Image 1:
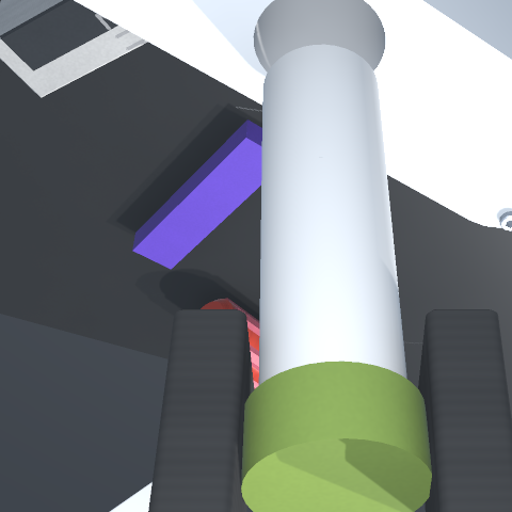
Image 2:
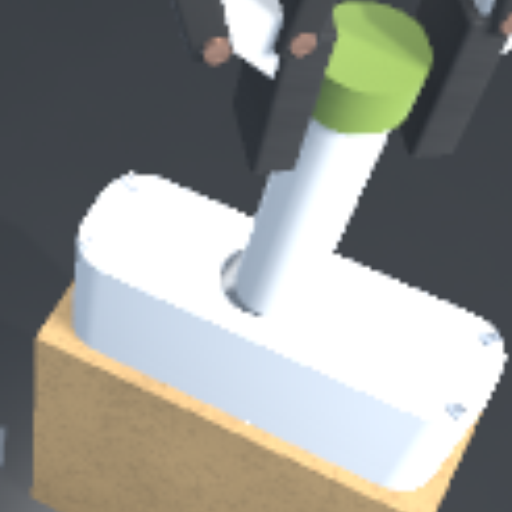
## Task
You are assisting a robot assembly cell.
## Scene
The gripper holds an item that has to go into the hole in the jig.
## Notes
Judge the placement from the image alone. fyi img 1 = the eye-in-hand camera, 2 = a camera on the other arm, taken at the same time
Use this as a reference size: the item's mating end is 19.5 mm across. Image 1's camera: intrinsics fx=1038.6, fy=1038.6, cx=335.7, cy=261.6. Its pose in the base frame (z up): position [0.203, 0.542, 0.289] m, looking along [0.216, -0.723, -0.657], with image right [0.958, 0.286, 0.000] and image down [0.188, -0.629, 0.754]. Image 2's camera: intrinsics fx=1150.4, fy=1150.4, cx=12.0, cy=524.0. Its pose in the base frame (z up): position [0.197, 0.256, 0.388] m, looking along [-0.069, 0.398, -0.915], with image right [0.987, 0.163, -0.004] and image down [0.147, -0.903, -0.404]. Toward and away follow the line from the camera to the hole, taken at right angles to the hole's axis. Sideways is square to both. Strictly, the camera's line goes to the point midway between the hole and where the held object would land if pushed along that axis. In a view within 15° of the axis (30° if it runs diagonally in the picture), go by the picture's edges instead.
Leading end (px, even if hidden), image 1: (320, 87)
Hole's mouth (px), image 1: (319, 42)
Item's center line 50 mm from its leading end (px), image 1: (330, 320)
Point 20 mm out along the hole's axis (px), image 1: (318, 121)
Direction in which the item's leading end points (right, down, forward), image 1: [-0.04, -0.75, 0.65]
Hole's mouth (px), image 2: (263, 280)
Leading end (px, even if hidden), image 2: (273, 287)
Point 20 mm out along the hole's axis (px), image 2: (280, 230)
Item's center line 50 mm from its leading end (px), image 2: (330, 144)
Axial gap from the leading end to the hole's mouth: 4.9 mm
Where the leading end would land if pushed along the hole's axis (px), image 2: (269, 298)
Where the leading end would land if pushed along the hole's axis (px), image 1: (320, 69)
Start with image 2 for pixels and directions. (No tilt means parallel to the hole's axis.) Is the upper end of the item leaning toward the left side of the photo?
No
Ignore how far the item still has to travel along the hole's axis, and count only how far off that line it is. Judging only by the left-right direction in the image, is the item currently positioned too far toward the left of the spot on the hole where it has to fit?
No
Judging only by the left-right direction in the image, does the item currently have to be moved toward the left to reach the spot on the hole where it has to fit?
Yes
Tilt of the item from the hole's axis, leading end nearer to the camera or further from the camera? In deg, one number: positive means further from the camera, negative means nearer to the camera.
-1
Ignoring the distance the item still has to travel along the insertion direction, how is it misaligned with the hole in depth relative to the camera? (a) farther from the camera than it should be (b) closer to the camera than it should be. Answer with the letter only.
b
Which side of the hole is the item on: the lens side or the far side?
the lens side
